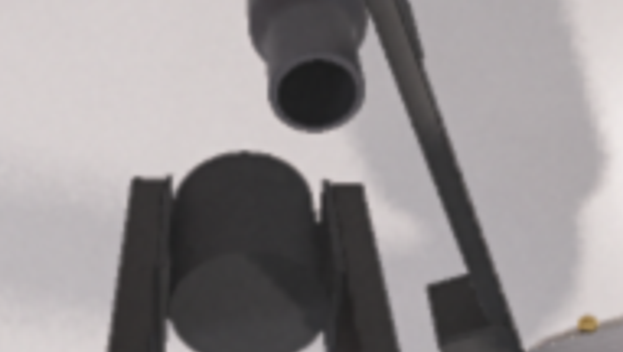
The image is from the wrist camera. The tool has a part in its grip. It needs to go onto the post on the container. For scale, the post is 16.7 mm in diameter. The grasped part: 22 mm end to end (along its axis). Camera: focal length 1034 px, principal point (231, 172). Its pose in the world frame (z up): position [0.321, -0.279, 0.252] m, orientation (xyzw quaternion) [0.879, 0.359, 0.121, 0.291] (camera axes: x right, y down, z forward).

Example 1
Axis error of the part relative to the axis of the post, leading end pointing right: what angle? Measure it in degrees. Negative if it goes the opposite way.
-1

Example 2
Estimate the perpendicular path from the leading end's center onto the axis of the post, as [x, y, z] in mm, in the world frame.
[8.1, 10.1, 0.0]

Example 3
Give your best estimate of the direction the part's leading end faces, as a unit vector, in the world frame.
[-0.02, -0.02, -1.00]

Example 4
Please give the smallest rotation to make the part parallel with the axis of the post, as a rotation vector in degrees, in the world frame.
[1, -1, 0]

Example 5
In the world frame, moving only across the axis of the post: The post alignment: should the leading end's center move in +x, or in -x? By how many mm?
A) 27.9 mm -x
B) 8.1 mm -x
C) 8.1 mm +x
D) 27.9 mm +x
C

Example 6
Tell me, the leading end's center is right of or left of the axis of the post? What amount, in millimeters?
Left, 13.0 mm

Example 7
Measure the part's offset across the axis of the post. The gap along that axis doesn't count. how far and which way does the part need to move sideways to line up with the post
13.0 mm right

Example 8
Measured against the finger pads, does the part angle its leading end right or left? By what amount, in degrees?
Left, 1°

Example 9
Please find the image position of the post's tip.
(316, 94)

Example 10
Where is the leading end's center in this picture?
(243, 206)

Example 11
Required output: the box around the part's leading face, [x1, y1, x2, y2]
[172, 149, 313, 259]

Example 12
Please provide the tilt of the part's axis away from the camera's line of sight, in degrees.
39°

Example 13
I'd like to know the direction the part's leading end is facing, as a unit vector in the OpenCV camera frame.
[-0.03, -0.60, 0.80]

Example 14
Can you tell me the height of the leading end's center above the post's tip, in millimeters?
28.7 mm

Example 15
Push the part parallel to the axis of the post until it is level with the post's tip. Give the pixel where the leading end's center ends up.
(240, 101)

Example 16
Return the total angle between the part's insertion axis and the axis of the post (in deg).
1°
